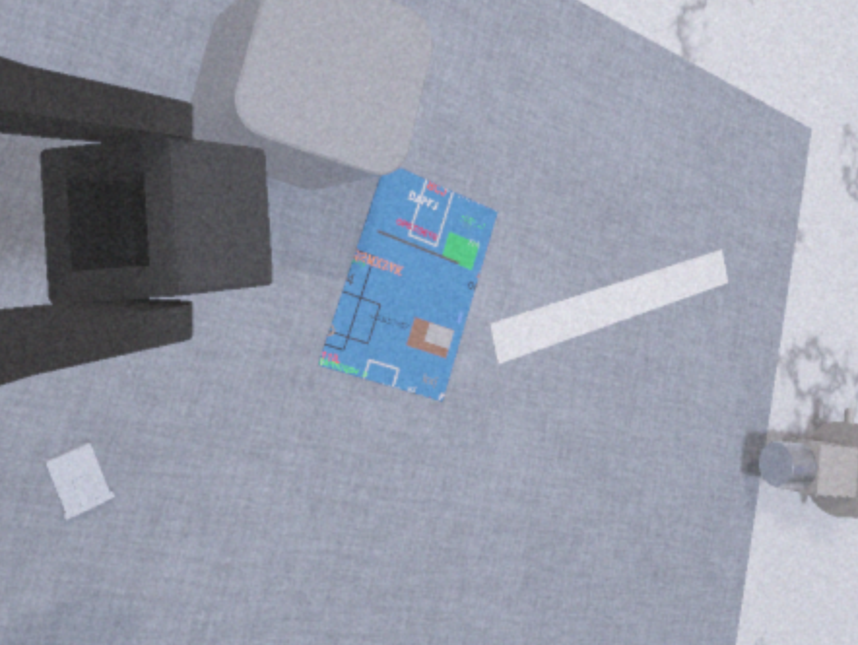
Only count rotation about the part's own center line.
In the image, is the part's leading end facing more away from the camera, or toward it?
Away
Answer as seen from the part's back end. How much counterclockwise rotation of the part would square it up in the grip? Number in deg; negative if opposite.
-4
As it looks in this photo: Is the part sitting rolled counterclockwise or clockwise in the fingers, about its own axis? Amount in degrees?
4° counterclockwise
